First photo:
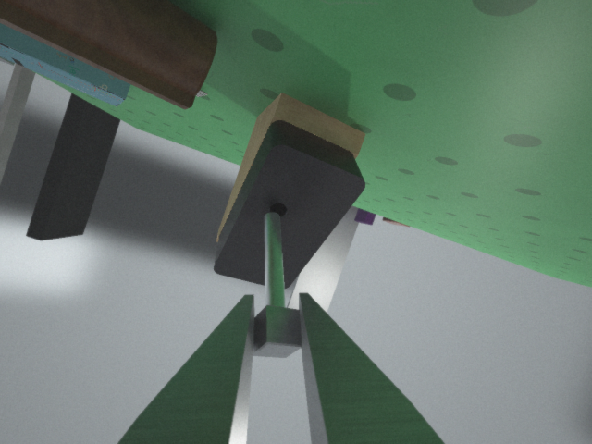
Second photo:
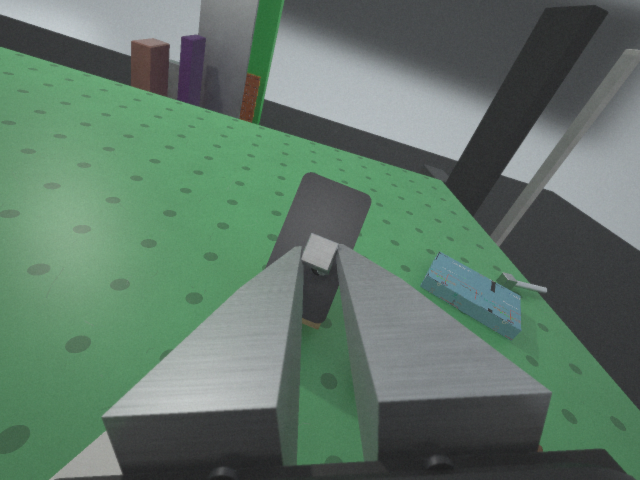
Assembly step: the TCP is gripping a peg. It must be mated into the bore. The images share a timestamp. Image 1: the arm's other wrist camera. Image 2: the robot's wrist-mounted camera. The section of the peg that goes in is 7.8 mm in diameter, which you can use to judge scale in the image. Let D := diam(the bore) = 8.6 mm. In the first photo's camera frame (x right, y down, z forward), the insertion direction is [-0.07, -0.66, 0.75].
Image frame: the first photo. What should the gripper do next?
Tilt the peg's back end 9 degrees to the near side, pivoting on its tip. Shift the peg 3 mm right. Then guide it straight in.
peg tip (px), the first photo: [272, 217]
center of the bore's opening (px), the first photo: [278, 210]
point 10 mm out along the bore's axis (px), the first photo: [278, 224]
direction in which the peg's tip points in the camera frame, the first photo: [-0.08, -0.77, 0.64]
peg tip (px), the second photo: [322, 269]
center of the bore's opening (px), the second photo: [318, 268]
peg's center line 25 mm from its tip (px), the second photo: [321, 263]
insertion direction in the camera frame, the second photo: [0.01, 0.06, 1.00]
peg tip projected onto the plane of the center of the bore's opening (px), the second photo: [322, 269]
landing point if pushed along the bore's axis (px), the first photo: [271, 210]
